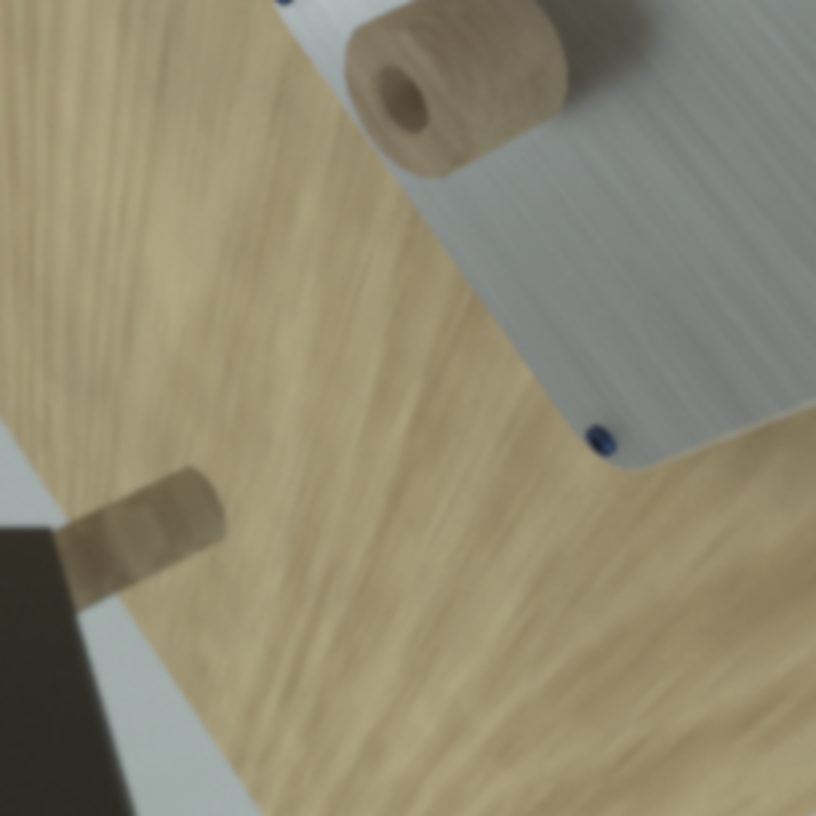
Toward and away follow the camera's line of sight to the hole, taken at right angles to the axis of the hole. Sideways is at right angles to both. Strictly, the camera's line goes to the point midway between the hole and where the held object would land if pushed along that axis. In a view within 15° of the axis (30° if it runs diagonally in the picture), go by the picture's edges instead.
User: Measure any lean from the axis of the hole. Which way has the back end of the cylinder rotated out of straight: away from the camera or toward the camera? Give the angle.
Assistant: Toward the camera, 5°
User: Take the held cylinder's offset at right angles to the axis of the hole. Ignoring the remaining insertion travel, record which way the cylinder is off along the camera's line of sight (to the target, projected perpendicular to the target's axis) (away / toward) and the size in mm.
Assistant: Toward, 4 mm
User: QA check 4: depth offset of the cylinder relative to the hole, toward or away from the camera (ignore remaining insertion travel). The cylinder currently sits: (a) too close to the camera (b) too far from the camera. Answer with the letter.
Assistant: a
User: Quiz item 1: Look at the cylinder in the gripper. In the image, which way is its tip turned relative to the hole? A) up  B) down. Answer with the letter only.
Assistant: B
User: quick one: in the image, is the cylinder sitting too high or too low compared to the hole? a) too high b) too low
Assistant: b
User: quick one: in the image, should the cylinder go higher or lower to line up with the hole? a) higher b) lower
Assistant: a
